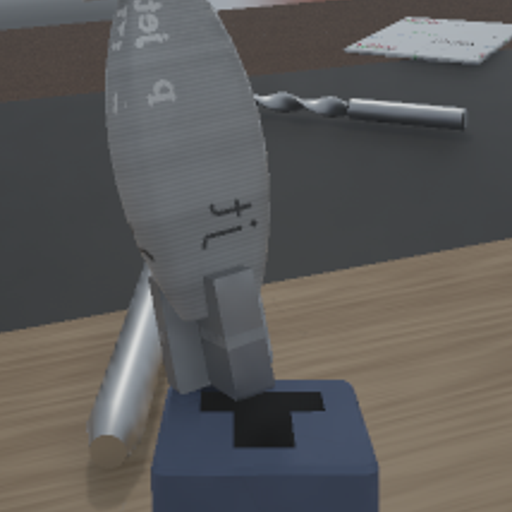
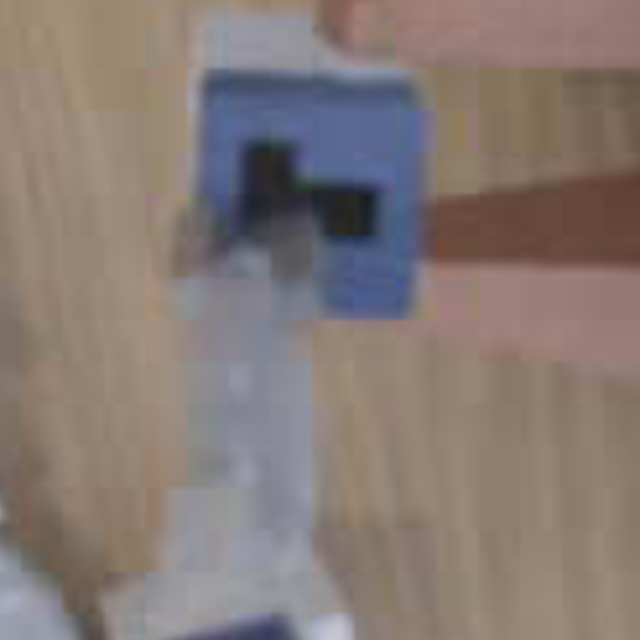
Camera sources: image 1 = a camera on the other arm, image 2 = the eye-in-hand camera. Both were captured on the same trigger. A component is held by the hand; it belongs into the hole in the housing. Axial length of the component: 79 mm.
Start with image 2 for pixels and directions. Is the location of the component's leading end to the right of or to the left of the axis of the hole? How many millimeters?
4 mm left

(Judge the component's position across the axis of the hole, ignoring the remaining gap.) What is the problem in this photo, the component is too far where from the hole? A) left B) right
A

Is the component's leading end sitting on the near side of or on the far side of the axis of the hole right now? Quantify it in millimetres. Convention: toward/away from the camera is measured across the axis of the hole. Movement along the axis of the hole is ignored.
1 mm to the far side

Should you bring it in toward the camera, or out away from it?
In toward the camera

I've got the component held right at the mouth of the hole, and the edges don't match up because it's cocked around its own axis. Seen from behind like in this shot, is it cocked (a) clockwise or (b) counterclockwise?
b

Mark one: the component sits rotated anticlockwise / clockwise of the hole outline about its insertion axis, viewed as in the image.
anticlockwise

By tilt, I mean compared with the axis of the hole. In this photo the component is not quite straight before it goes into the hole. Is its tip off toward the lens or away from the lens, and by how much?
Toward the lens, 10°

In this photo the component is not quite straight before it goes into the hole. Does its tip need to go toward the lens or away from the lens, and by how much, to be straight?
Away from the lens, 10°

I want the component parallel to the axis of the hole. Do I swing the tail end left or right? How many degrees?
6 deg right

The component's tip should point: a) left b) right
a

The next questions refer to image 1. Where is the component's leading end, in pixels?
(235,382)

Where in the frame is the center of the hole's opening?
(262,417)

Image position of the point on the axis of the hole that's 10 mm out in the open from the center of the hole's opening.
(261,276)

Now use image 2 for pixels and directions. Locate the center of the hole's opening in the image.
(308,211)

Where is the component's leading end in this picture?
(258,244)

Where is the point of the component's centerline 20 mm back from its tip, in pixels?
(250,441)

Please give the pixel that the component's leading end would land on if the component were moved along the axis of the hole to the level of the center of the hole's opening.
(257,237)

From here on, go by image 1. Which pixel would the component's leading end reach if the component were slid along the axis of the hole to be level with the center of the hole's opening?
(235,399)

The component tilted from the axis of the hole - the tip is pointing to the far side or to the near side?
near side

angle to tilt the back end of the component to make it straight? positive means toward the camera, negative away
+3°
